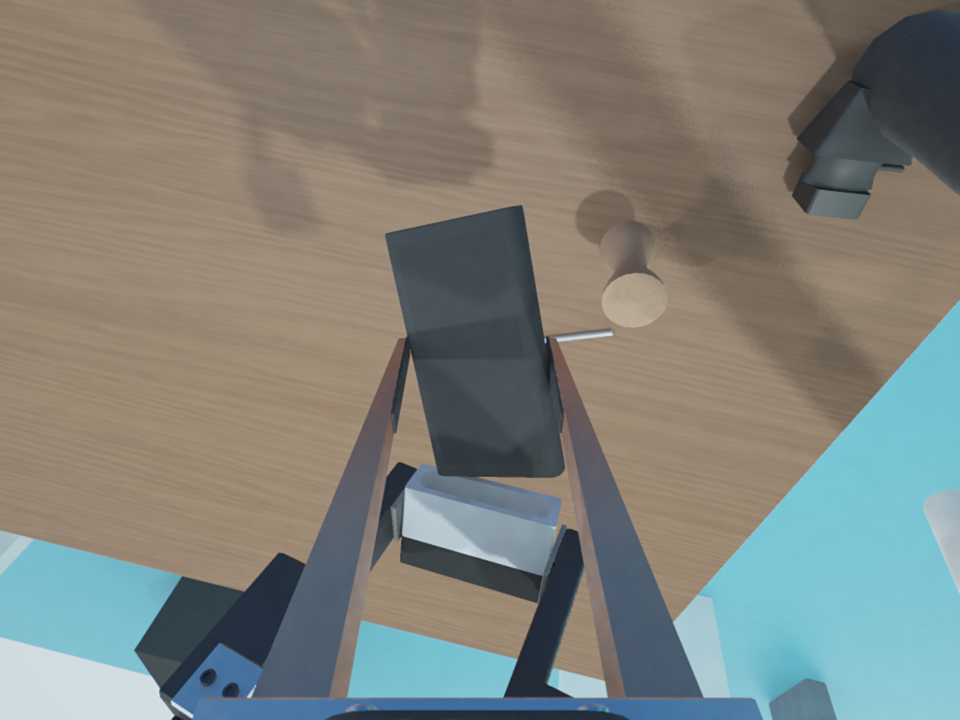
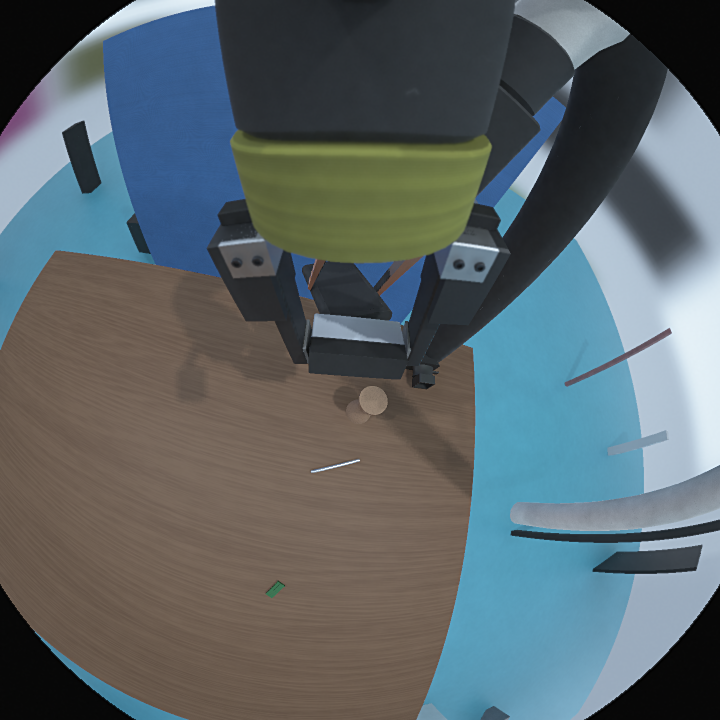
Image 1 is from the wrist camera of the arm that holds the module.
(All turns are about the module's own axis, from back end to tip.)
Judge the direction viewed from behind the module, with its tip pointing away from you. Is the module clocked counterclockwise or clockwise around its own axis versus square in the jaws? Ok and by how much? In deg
23 degrees clockwise

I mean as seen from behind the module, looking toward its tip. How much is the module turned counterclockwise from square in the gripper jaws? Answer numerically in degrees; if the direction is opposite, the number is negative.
-23

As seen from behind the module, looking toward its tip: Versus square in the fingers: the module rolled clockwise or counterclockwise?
clockwise
